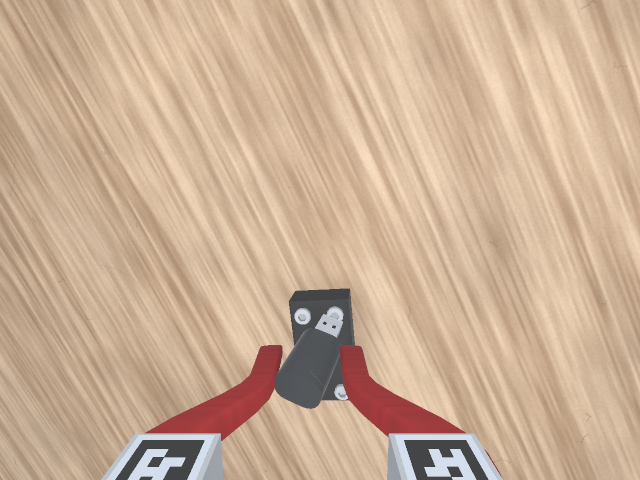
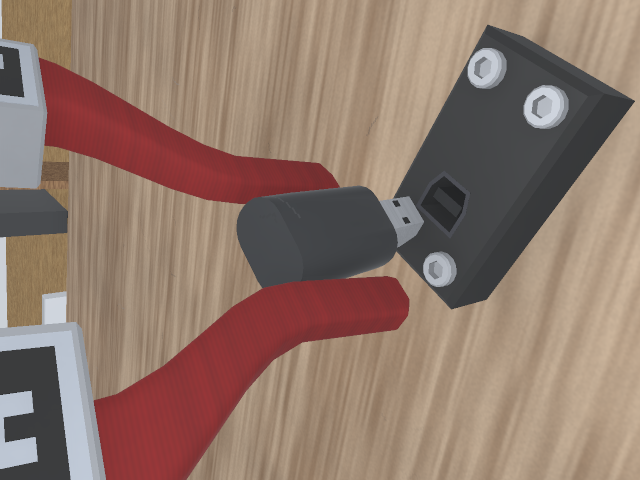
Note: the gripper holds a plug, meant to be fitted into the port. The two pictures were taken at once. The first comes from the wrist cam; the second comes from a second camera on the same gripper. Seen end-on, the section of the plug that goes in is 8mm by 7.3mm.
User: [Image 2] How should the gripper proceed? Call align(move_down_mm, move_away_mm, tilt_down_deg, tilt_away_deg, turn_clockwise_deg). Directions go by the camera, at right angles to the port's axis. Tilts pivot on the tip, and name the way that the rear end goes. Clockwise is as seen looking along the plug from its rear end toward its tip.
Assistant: align(-2.6, -7.7, -4, 9, -21)

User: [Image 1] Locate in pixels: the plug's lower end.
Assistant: (331,325)

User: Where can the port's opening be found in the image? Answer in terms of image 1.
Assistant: (322,339)

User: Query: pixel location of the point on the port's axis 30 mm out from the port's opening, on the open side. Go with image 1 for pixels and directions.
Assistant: (309,387)

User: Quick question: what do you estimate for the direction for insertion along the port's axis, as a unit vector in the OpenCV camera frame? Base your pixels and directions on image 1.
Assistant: [0.14, -0.21, 0.97]

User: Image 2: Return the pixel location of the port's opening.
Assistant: (444,202)

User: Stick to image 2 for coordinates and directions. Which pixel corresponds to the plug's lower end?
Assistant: (403,219)

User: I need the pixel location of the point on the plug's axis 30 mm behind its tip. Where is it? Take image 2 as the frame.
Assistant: (297,241)

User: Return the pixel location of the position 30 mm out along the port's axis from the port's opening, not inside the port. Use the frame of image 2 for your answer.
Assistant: (319,208)

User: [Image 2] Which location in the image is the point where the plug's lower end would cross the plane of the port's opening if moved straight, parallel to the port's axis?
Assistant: (412,218)

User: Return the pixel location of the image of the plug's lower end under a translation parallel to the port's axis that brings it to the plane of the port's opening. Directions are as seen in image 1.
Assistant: (331,322)
